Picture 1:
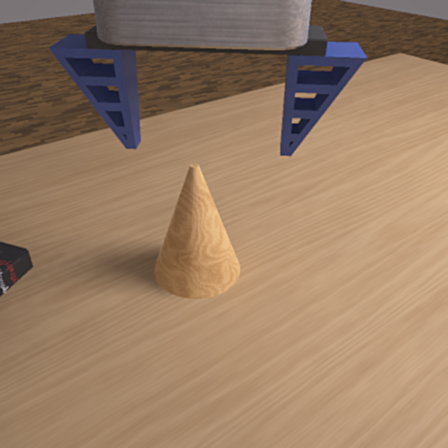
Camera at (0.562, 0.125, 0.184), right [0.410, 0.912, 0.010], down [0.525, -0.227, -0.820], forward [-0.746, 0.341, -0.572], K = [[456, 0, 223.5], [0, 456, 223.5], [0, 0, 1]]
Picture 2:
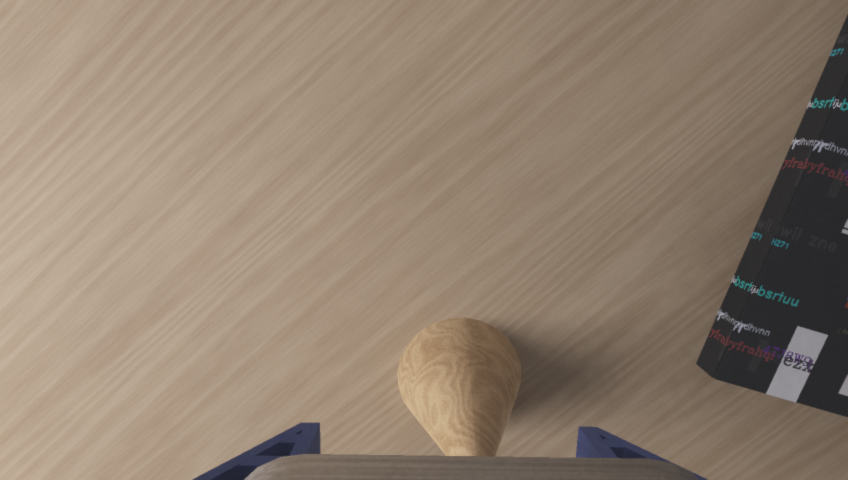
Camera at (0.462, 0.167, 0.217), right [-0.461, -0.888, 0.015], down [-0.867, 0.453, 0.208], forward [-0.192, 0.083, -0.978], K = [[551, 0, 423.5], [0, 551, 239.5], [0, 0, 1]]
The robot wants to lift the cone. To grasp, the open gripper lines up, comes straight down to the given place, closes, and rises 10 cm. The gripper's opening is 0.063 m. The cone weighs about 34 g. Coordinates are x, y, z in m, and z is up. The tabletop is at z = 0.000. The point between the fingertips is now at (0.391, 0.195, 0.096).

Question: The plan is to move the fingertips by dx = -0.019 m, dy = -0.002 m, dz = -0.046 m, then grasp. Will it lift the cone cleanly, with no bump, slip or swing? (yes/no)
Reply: no
